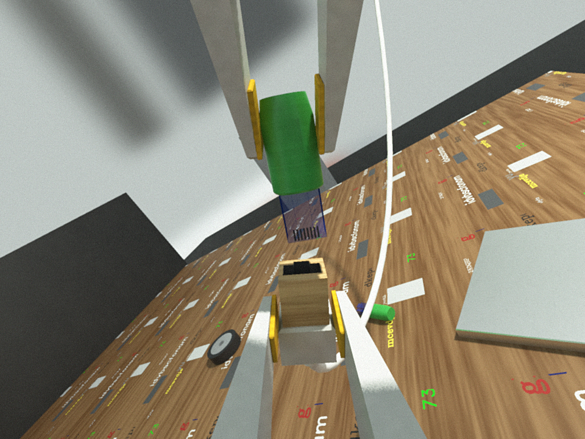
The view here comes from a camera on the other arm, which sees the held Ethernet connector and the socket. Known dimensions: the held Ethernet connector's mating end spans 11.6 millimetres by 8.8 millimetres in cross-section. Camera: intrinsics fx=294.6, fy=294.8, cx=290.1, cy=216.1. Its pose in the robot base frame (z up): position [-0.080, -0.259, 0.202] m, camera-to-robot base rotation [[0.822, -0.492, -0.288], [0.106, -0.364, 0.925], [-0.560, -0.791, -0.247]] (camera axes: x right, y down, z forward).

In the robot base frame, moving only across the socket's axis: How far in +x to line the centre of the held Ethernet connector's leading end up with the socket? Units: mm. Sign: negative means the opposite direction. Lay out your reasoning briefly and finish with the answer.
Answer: Move right ≈ -2.3 mm, along [0.87, 0.10, -0.49]
Move away from the camera ≈ -0.2 mm, along [-0.12, 0.99, -0.01]
x: -2.3 × 0.87 + -0.2 × -0.12 = -2.0 mm
=> -2.0

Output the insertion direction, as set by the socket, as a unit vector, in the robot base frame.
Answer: [-0.49, -0.07, -0.87]

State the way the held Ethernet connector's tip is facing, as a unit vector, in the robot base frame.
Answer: [-0.40, -0.06, -0.91]

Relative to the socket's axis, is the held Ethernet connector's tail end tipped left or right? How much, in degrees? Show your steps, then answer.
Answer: Tip at (306, 236)
30 mm back along its center line: (289, 136)
If it were straight, that would be at (299, 134)
The difference has a component of 10.4 px left
At about 3.63 px/mm, that's 10.4 / 3.63 = 2.9 mm
Its tail end leans asin(2.9 / 30) = 6° that way, so its tip points right
=> left, 6°

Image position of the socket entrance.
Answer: (301, 268)

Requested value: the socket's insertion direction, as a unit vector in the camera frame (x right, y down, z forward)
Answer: [0.08, 0.95, 0.29]

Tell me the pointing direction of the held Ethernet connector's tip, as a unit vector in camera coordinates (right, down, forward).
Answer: [0.18, 0.94, 0.29]

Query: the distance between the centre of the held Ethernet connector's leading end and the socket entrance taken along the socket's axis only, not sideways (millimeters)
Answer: 10.6 mm

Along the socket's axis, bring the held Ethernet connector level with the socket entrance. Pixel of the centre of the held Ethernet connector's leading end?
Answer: (309, 268)

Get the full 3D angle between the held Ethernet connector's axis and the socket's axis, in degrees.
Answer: 5°
